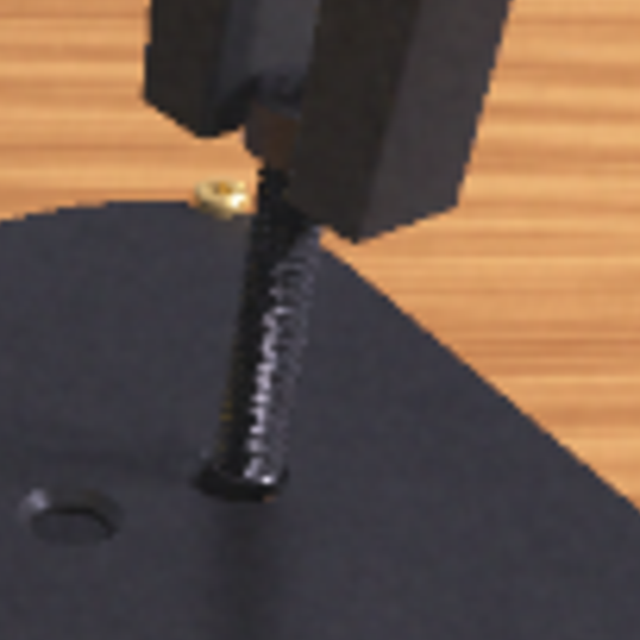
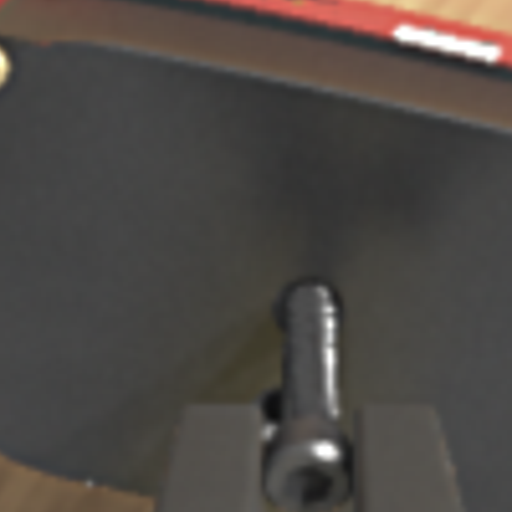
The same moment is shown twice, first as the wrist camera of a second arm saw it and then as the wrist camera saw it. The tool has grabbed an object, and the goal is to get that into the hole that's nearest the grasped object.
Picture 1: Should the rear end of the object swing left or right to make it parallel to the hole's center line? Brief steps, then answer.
Tip at [246, 466]
20 mm back along its center line: [279, 266]
If it were straight, that would be at [265, 258]
The difference has a component of 15.4 px right
At about 12.29 px/mm, that's 15.4 / 12.29 = 1.3 mm
Its rear end leans asin(1.3 / 20) = 4° that way, so its tip points left
So: Left
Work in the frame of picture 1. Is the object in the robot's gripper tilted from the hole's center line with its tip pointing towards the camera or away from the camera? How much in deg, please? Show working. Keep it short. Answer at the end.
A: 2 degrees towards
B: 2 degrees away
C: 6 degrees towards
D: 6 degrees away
If it were straight, the object would be seen about 58° from end-on
It's seen about 56° from end-on
Its rear end leans 58 - 56 = 2° towards the camera, so its tip points away from the camera
So: B
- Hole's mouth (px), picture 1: [236, 474]
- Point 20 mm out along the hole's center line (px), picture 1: [254, 265]
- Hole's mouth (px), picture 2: [308, 311]
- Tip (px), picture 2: [308, 305]
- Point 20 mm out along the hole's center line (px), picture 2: [293, 401]
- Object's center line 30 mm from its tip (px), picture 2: [307, 446]
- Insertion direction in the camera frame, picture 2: [0.08, -0.56, 0.83]
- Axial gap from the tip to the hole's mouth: 0.4 mm
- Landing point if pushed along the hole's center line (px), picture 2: [308, 303]
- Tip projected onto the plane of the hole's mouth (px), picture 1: [245, 470]
